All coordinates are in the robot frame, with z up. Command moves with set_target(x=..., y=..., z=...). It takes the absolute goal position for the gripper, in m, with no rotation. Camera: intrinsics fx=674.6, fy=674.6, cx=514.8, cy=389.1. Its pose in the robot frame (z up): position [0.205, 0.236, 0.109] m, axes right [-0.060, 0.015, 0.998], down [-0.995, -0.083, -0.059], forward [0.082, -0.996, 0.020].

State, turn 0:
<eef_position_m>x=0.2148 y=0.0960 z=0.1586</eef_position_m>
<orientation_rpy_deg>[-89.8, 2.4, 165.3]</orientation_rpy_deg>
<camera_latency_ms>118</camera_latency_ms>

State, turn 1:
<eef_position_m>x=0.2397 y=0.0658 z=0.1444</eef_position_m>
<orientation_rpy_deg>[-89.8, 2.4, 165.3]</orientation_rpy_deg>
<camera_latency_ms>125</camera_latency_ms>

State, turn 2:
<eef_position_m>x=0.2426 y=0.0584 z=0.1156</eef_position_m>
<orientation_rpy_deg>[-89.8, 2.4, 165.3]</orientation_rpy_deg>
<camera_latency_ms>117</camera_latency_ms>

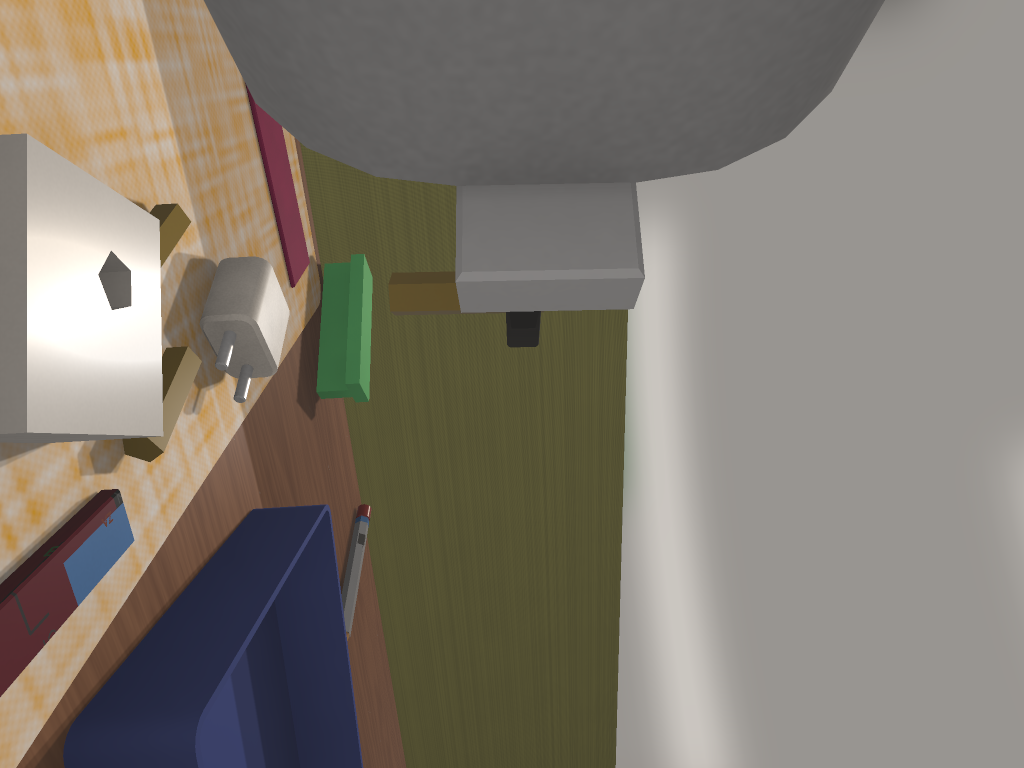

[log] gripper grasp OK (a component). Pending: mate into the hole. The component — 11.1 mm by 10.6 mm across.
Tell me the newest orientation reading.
[-89.8, 2.4, 165.3]
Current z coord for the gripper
0.1156 m
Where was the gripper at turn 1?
x=0.2397 y=0.0658 z=0.1444
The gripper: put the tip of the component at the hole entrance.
set_target(x=0.2426, y=0.0847, z=0.0601)
